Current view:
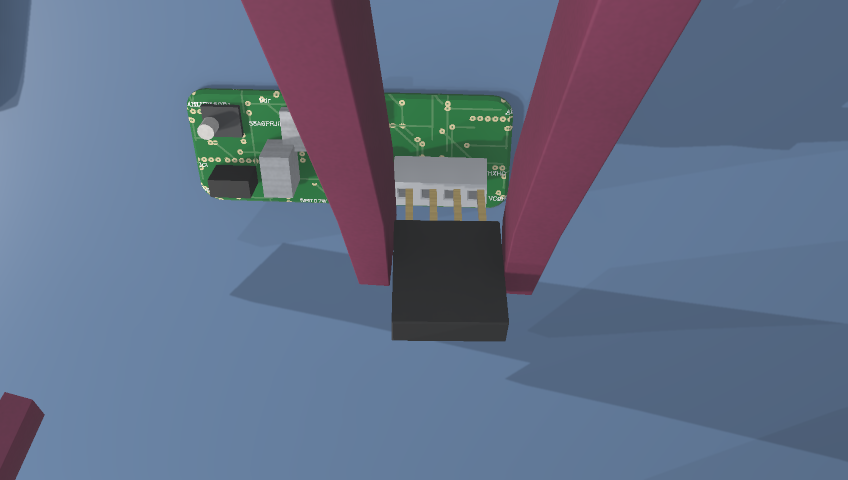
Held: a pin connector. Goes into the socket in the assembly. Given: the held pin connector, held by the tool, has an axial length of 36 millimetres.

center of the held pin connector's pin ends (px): [444, 191]
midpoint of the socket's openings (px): [438, 194]
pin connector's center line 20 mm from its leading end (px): [447, 264]
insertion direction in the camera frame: [0.06, -0.56, 0.82]
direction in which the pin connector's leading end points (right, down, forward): [-0.01, -0.76, 0.65]
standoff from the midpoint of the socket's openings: 0.20 cm
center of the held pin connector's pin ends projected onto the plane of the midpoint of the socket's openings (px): [445, 186]
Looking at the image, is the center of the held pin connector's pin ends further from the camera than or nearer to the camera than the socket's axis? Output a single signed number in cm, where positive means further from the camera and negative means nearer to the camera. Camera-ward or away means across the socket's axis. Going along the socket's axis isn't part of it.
-0.22
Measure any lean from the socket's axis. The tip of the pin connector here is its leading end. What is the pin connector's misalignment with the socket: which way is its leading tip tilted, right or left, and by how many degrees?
Left, 5 degrees
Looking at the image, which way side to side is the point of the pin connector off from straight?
Left
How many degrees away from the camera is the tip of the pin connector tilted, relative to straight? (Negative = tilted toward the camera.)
-15°
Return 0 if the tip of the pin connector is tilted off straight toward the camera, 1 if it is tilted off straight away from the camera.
0
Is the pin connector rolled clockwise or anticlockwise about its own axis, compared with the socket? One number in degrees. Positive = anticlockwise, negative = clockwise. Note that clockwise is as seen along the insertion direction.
-2
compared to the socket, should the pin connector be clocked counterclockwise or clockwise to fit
counterclockwise
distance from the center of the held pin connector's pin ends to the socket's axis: 0.26 cm
